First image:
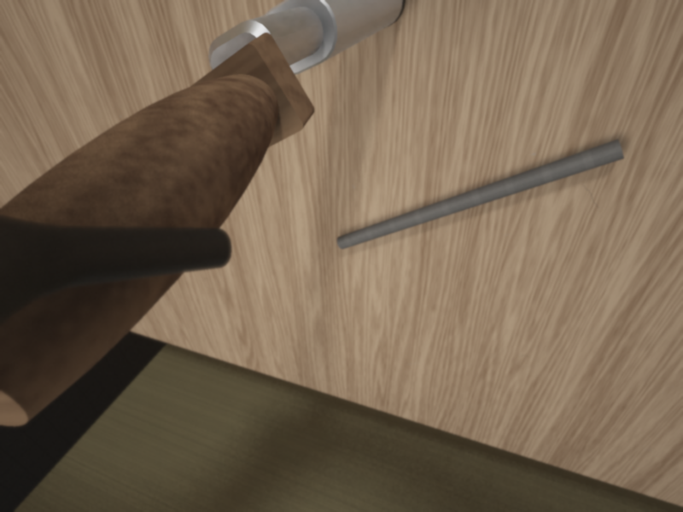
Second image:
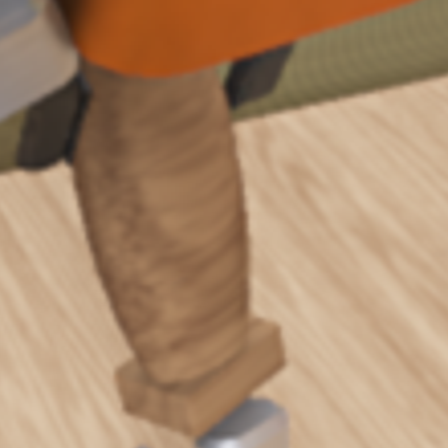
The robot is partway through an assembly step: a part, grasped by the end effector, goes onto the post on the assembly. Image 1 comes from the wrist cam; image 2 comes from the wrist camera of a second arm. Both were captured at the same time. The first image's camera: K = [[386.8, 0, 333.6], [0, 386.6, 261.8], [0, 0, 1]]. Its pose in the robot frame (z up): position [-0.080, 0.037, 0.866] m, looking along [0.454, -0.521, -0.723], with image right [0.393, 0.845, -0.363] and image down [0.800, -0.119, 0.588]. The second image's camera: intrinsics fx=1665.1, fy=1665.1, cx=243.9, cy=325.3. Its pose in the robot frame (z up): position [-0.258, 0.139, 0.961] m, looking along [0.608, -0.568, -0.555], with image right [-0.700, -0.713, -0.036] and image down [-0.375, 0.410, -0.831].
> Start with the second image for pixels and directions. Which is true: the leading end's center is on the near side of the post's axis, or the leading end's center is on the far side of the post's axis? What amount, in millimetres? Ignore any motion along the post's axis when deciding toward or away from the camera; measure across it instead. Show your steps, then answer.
The second image: leading end at (206, 388), post at (241, 418)
The first image: leading end at (251, 99), post at (237, 59)
Let g be the gap along the axis, d the offset away from the second image's camera, and s the offset to the right in the second image
s ≈ -6.0 mm
In the second image it looks 5.6 mm out along the axis: 0.8 g + 0.6 d + 0.01 s = 5.6
In the first image it looks 8.5 mm across the axis (down is positive): 0.8 d - 0.59 s = 8.5
Solving: g = 2.4 mm, d = 6.2 mm
So: 6.2 mm to the far side
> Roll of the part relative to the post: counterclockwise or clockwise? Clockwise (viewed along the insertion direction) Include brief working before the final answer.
Across its leading end, its midline runs from (157, 426) to (252, 352)
Matched to the post, that would run from (152, 424) to (256, 354)
So it's rolled about 5° counterclockwise
So: Counterclockwise
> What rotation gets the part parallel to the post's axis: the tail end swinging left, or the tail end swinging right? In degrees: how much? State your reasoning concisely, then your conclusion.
Leading end at (206, 388)
50 mm back along its center line: (150, 136)
If it were straight, that would be at (190, 138)
The difference has a component of 40.9 px left
At about 6.15 px/mm, that's 40.9 / 6.15 = 6.7 mm
Its tail end leans asin(6.7 / 50) = 8° that way, so its leading end points right
So: 8 degrees right
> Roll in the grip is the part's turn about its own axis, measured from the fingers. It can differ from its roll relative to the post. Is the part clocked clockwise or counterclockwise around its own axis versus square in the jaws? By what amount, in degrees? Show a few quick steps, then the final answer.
Across its leading end, its midline runs from (157, 426) to (252, 352)
Square in the fingers, that would run from (144, 419) to (265, 358)
So it's rolled about 17° counterclockwise
So: 17 degrees counterclockwise
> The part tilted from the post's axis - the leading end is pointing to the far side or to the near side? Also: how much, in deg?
3 degrees to the near side
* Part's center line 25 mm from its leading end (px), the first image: (196, 151)
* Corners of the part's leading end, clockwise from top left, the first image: (187, 89), (268, 29), (317, 111), (237, 154)
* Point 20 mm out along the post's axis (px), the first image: (178, 81)
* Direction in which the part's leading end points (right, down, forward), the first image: [0.25, -0.67, 0.69]
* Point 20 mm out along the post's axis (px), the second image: (236, 324)
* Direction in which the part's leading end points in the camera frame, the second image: [0.17, 0.84, 0.51]
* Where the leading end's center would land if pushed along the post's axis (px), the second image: (206, 399)
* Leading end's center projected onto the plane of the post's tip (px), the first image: (256, 96)
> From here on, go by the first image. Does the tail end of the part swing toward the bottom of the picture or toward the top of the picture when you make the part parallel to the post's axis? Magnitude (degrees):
7 degrees up
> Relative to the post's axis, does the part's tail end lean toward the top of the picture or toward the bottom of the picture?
Down
